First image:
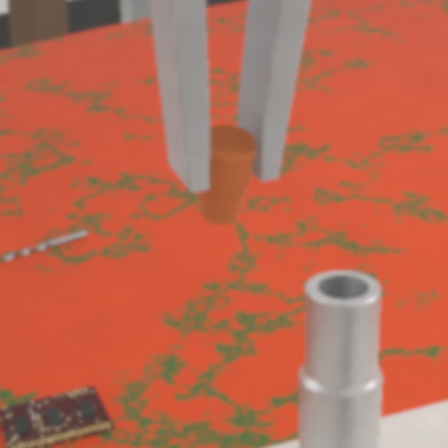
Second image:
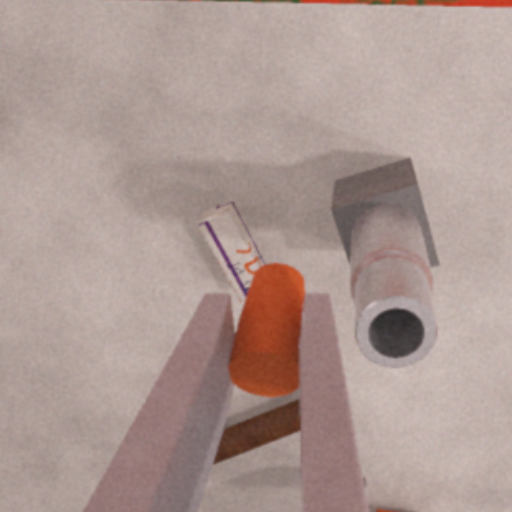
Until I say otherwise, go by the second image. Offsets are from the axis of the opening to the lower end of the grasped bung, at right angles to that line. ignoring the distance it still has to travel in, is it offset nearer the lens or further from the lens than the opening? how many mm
nearer the lens, 22 mm

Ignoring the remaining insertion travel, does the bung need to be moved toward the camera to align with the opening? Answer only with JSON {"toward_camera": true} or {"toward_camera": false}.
{"toward_camera": false}

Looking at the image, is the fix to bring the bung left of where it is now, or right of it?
The fix is to bring it right.

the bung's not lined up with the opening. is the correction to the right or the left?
to the right

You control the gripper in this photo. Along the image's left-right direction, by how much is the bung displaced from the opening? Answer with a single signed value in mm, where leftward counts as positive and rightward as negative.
+28 mm

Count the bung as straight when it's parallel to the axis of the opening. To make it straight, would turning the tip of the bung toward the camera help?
No

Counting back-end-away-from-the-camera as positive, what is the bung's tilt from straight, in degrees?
22 degrees

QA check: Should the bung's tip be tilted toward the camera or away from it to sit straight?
The tip should be tilted 22° away from the camera.
